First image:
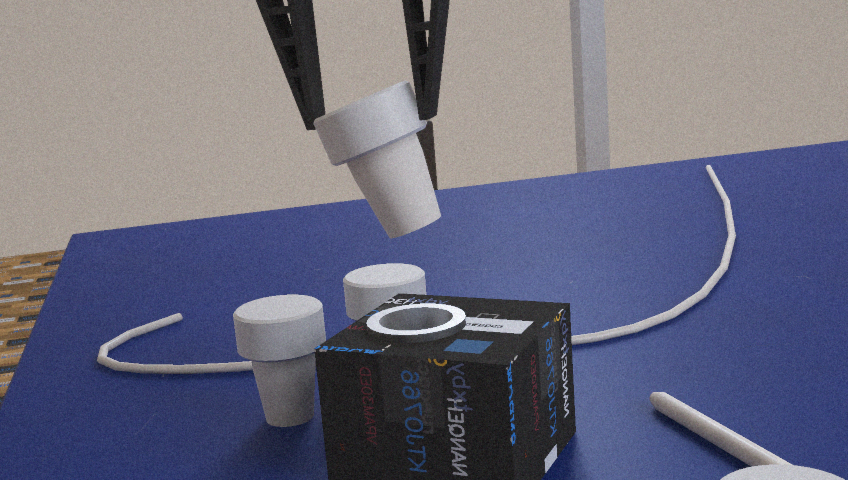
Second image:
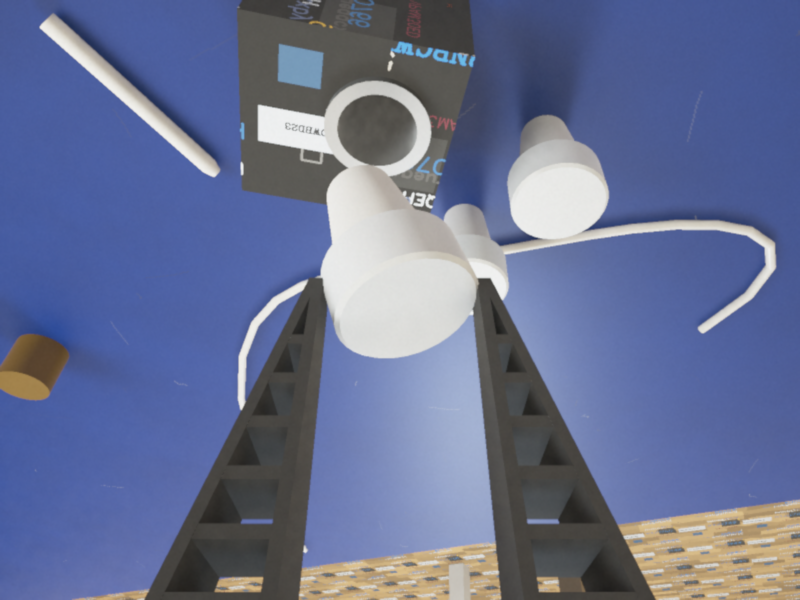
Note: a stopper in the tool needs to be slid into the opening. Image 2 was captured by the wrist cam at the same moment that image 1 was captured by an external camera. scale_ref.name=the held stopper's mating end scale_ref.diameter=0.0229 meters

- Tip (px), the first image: x=415, y=226
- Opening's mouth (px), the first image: x=415, y=318
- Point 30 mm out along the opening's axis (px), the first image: x=408, y=227
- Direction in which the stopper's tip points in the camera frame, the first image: [0.39, 0.91, 0.14]
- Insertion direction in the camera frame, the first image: [0.08, 0.97, 0.23]
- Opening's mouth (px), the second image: x=377, y=132
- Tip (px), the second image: x=360, y=193
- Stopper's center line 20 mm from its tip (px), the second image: x=380, y=243
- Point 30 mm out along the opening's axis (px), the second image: x=369, y=194
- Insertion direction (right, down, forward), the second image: [0.04, -0.74, 0.67]
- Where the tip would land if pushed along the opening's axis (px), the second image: x=369, y=131
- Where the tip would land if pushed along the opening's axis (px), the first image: x=422, y=318
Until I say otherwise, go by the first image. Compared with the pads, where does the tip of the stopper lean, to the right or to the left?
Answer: Right
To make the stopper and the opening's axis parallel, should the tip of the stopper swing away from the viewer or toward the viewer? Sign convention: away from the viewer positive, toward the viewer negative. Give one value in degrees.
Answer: +5
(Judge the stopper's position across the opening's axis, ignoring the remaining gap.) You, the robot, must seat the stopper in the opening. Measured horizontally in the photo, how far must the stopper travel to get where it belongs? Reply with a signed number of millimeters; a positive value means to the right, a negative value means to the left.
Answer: -2.2 mm
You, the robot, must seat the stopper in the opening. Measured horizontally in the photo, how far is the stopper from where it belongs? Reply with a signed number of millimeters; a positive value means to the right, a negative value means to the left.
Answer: +2.2 mm
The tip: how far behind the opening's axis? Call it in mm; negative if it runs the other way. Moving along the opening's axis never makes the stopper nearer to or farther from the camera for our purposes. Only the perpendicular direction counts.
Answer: -0.9
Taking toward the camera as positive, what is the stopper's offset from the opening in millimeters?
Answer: 0.9 mm
